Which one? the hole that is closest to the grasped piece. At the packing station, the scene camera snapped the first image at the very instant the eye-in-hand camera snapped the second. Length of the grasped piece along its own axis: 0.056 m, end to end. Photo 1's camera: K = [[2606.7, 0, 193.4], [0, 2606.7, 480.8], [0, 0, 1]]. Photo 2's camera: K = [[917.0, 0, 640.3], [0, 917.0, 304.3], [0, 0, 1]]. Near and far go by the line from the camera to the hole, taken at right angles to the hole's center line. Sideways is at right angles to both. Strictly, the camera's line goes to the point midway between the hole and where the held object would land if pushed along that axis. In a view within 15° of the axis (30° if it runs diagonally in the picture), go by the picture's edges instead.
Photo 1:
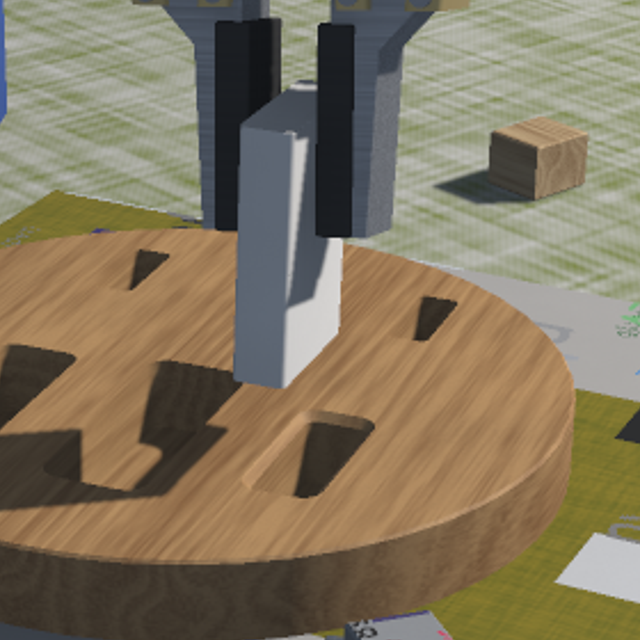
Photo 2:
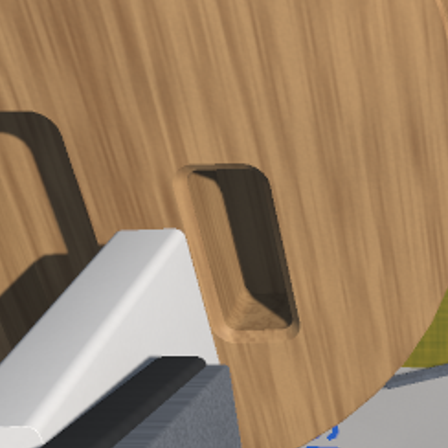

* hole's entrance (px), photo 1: [309, 452]
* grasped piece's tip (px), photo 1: [286, 354]
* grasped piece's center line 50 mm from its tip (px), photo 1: [295, 131]
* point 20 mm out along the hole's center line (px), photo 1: [311, 368]
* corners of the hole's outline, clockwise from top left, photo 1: [309, 412], [369, 423], [309, 495], [246, 483]
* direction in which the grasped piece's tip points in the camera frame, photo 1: [-0.02, 0.90, 0.44]
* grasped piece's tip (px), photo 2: [172, 316]
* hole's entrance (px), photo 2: [239, 258]
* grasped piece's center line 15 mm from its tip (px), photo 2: [143, 362]
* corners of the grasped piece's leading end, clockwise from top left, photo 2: [111, 230], [183, 228], [227, 393], [163, 396]
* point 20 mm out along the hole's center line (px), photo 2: [210, 311]
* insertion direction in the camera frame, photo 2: [-0.09, -0.53, 0.84]
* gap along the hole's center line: 22.1 mm
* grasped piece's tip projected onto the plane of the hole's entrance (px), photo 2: [209, 257]
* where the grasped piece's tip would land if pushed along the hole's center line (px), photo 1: [285, 446]
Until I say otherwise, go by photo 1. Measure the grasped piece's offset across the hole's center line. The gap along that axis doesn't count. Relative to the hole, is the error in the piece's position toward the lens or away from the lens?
Away from the lens
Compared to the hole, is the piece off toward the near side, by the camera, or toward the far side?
Toward the far side, 2.4 mm.
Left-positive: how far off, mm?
5.4 mm
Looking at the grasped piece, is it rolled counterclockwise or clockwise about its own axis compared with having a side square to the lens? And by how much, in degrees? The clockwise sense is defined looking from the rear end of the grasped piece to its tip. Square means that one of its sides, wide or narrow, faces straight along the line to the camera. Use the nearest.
clockwise, 19.9 deg
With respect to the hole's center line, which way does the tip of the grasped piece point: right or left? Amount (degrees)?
left, 1.1 deg
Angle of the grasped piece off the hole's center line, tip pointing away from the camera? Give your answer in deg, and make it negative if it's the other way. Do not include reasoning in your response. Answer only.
-1.4
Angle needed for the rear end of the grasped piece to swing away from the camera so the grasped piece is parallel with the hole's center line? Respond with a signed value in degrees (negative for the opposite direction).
-1.4
